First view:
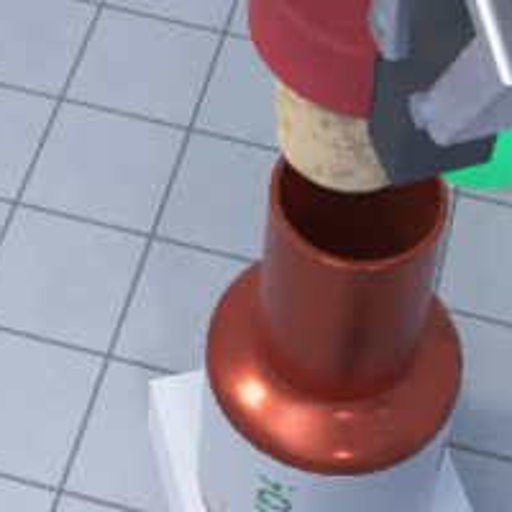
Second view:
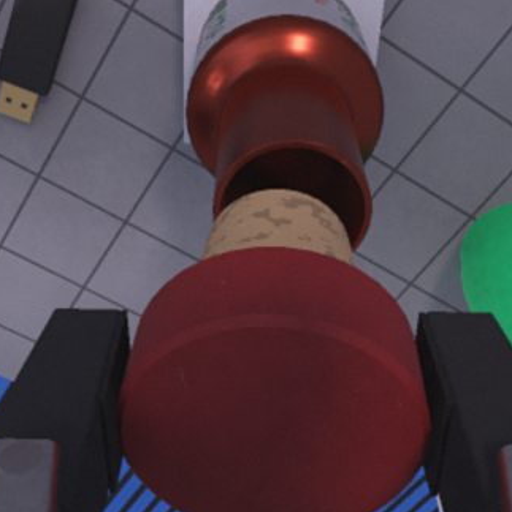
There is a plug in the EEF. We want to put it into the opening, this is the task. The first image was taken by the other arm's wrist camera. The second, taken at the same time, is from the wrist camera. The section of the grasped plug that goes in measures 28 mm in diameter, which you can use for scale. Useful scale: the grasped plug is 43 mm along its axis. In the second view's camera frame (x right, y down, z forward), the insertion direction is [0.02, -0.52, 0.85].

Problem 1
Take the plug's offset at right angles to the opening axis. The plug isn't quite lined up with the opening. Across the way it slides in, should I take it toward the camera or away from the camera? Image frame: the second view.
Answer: away
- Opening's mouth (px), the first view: [359, 192]
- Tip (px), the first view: [347, 131]
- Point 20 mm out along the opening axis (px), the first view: [370, 120]
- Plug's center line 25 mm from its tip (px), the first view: [369, 33]
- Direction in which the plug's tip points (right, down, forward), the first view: [-0.09, 0.70, 0.71]
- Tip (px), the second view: [277, 251]
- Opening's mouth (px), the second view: [292, 214]
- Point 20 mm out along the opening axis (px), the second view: [296, 269]
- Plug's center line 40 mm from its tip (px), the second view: [271, 425]
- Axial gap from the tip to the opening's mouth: 23.3 mm
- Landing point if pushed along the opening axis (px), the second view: [275, 188]
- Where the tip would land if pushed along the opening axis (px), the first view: [335, 215]
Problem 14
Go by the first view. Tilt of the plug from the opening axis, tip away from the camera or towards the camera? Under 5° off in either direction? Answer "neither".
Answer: neither
